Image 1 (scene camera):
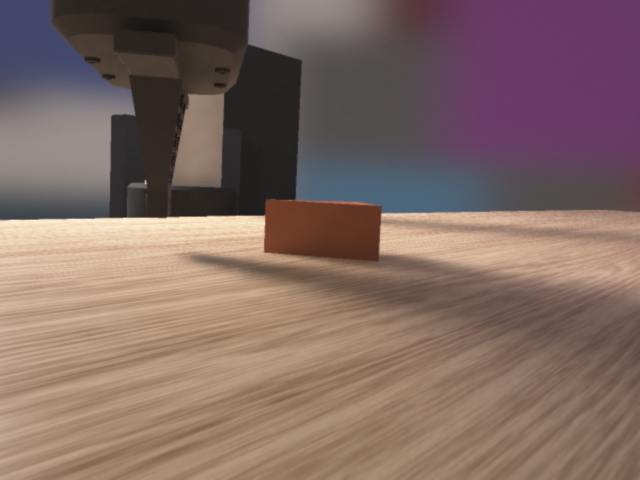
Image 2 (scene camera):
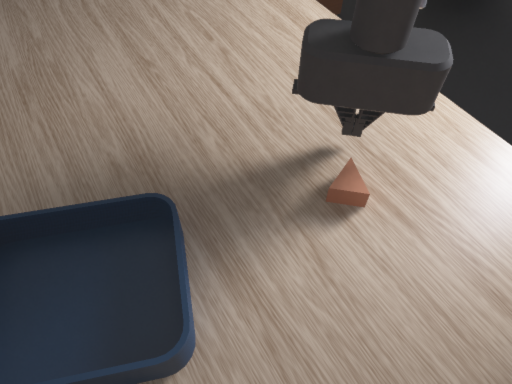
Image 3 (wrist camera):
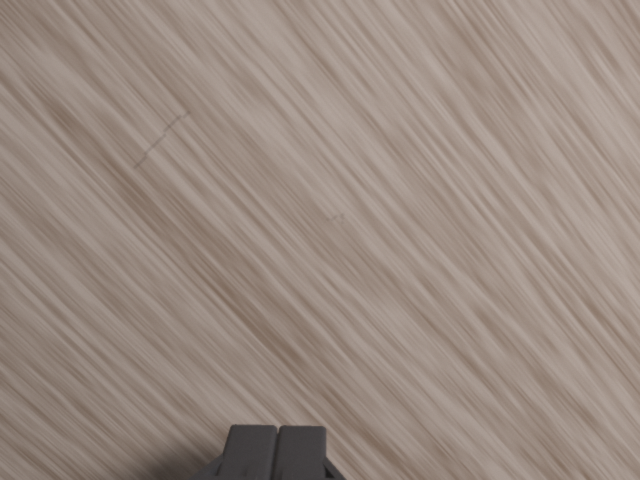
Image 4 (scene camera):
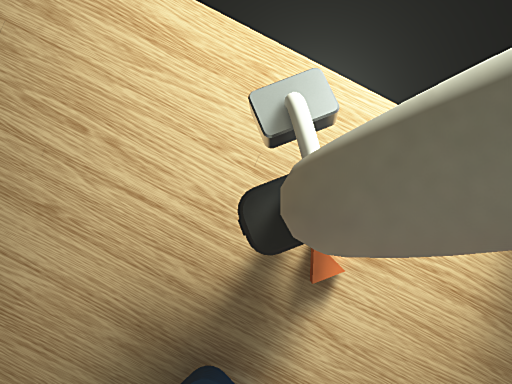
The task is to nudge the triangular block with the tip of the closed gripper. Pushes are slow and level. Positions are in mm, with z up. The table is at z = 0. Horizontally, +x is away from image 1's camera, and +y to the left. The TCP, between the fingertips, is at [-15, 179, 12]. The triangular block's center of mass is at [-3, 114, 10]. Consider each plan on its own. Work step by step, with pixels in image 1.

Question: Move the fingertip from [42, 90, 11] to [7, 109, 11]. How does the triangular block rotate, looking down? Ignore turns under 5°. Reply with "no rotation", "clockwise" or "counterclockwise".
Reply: Center of mass: [334, 228]
Path: [383, 221] to [347, 224]
The line of the push goes through the center of mass.
That leaves almost no lever to turn it.
Answer: no rotation

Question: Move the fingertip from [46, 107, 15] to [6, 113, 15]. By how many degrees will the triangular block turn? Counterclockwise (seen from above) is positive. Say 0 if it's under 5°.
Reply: Center of mass: [334, 228]
Path: [347, 210] to [336, 214]
The line of the push goes through the center of mass.
The fingertip meets that side 43° from head-on, so it slides along it, and the force ends up left of the center of mass.
That turns it clockwise.
Answer: -24

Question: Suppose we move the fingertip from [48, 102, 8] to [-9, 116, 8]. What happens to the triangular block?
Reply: Center of mass: [334, 228]
Path: [356, 226] to [329, 234]
The line of the push goes through the center of mass.
The fingertip meets that side 47° from head-on, so it slides along it, and the force ends up left of the center of mass.
That turns it clockwise.
Answer: It slides, and turns clockwise by about 50° (seen from above).

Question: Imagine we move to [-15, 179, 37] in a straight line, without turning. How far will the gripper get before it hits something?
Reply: Path of the gripper's tip: [158, 216] to [160, 149]
Height above the table: 12 mm to 37 mm
Nothing is in the way.
Answer: All the way

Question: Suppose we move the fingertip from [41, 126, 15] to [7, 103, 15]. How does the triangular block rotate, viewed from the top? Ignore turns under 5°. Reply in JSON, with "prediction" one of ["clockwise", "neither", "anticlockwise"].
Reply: Center of mass: [334, 228]
Path: [306, 209] to [361, 216]
Looking along the push, its line passes 15 mm left of the center of mass.
Pushing on the left turns it clockwise.
Answer: {"prediction": "clockwise"}

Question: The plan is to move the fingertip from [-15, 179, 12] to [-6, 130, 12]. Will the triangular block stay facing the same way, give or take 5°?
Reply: Center of mass: [334, 228]
Path: [158, 216] to [292, 221]
The line of the push goes through the center of mass.
That leaves almost no lever to turn it.
Answer: Yes.
